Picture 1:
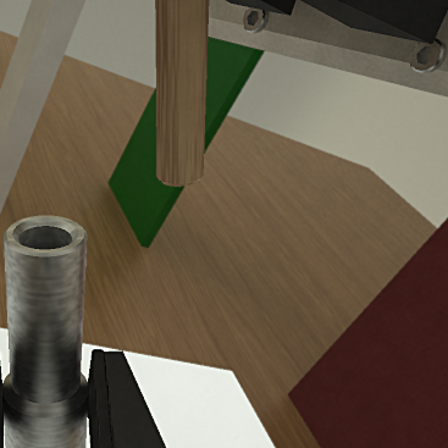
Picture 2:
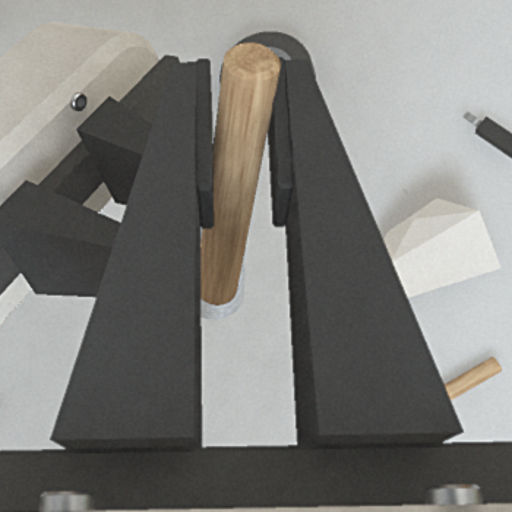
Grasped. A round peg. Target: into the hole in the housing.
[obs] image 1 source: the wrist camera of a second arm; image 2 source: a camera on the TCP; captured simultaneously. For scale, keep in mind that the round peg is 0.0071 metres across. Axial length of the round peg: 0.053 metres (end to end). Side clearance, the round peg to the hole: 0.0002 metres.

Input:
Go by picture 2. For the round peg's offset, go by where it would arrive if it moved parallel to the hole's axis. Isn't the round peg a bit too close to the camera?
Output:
Yes

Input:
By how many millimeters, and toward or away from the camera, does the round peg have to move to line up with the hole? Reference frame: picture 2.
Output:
27.1 mm away from the camera.

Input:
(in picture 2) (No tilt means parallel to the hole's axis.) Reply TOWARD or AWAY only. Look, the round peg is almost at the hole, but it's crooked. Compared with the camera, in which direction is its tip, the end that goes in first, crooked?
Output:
TOWARD

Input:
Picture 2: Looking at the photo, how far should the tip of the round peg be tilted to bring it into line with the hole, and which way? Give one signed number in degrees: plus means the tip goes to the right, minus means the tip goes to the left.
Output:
6°

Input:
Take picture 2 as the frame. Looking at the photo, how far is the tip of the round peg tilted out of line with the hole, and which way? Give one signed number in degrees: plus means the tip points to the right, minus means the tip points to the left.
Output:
-6°
